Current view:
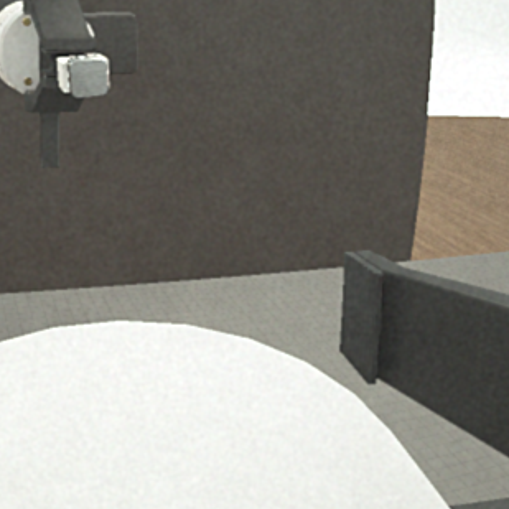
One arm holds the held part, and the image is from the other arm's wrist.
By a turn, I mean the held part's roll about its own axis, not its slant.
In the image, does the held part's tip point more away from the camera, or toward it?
Toward

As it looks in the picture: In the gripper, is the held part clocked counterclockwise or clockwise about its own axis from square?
Counterclockwise
